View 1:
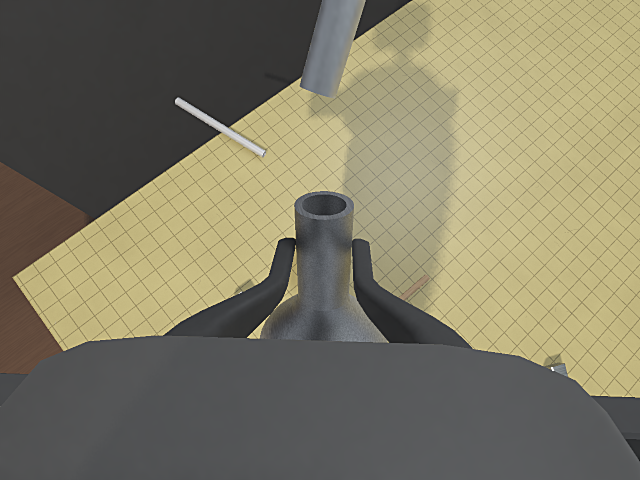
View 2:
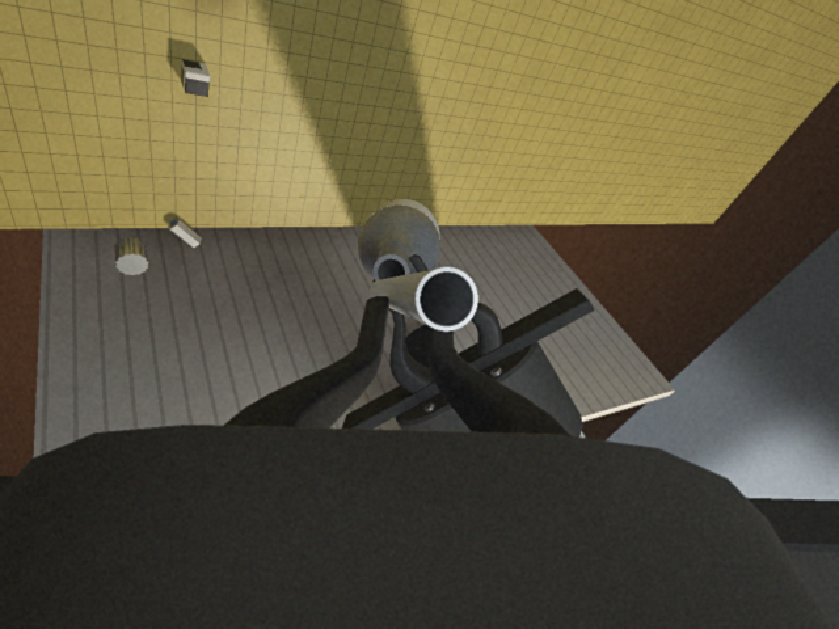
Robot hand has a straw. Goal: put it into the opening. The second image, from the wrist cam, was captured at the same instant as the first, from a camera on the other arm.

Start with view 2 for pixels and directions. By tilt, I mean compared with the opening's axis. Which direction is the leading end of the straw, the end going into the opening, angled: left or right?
left
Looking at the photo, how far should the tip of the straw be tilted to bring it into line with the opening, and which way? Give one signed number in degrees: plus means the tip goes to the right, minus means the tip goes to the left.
10°
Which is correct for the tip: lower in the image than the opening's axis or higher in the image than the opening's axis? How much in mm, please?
lower, 0.3 mm
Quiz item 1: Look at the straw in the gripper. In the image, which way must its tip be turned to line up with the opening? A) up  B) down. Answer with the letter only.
A
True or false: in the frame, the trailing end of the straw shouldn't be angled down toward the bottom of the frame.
False
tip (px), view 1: [317, 92]
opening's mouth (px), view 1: [324, 204]
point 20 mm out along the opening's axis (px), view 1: [324, 128]
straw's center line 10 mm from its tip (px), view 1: [331, 43]
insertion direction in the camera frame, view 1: [0.00, 0.83, 0.56]
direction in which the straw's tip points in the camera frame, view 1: [-0.30, 0.85, 0.43]
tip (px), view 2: [380, 291]
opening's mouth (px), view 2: [391, 272]
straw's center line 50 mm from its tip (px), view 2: [394, 293]
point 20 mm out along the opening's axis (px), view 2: [387, 285]
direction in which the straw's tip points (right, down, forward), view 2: [-0.15, -0.06, 0.99]
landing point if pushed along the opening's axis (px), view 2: [387, 273]
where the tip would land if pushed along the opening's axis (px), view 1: [317, 202]
